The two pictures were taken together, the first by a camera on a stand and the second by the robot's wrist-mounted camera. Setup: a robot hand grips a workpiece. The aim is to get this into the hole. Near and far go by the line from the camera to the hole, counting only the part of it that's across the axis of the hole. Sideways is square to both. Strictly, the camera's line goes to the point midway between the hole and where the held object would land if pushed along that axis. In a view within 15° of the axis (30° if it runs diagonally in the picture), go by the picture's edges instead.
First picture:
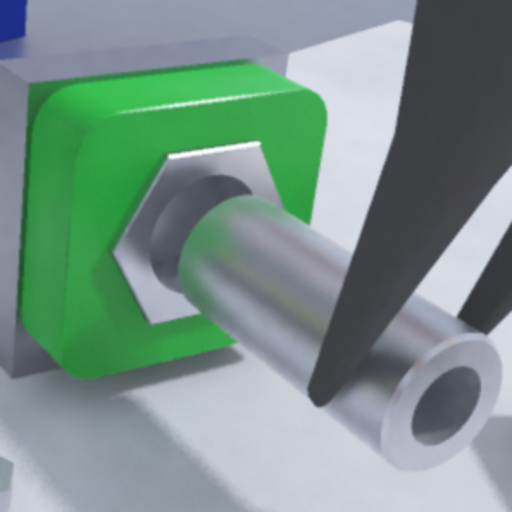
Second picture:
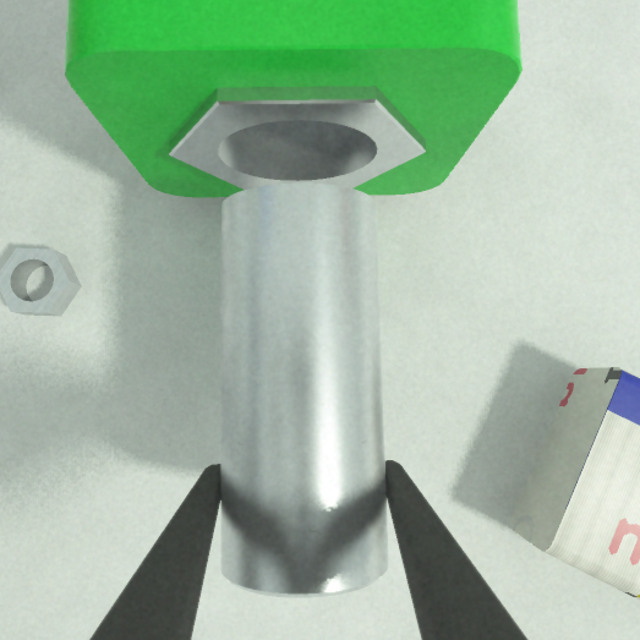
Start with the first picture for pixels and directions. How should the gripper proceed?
It's lined up and straight, so guide it straight in.
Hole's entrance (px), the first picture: (205, 235)
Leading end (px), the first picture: (232, 254)
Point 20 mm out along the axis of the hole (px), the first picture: (257, 272)
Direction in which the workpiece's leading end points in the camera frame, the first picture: [-0.47, -0.39, 0.79]
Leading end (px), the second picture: (298, 208)
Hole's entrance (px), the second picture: (297, 154)
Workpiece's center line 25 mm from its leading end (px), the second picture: (301, 338)
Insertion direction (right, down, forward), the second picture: [-0.02, -0.99, 0.13]
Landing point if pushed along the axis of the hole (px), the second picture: (298, 154)
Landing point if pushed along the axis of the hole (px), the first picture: (205, 235)
